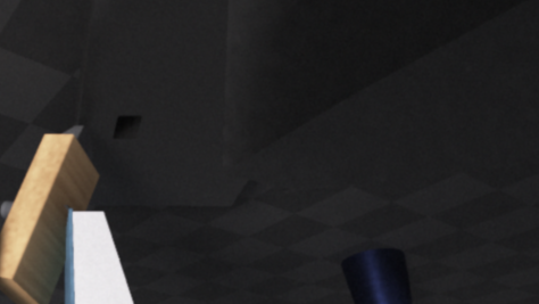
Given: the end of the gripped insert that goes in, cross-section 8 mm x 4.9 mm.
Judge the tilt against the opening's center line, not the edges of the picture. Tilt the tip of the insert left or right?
Left
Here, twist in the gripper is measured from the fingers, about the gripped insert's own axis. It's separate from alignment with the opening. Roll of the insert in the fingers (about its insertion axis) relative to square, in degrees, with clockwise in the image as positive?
-30°
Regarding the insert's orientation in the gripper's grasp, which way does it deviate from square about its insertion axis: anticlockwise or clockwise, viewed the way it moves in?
Anticlockwise
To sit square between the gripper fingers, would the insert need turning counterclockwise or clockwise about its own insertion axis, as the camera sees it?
Clockwise
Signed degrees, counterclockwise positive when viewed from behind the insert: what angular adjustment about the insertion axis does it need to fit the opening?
-29
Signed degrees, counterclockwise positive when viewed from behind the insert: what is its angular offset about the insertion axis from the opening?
+29
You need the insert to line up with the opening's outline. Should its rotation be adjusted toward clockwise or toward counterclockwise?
It should be adjusted toward clockwise.
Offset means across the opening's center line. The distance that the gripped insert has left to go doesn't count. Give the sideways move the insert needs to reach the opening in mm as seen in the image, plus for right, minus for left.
+9.7 mm
